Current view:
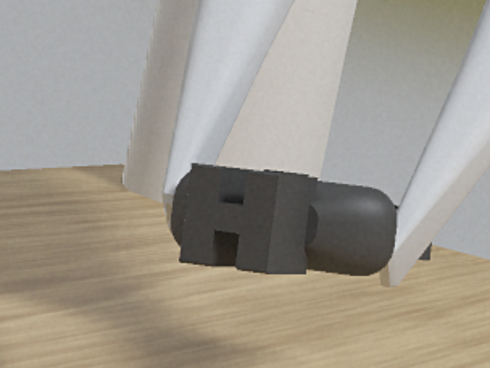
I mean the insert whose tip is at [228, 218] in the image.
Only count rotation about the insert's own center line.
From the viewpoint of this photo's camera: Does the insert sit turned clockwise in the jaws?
No

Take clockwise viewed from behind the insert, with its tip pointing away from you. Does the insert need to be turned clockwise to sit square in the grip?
No
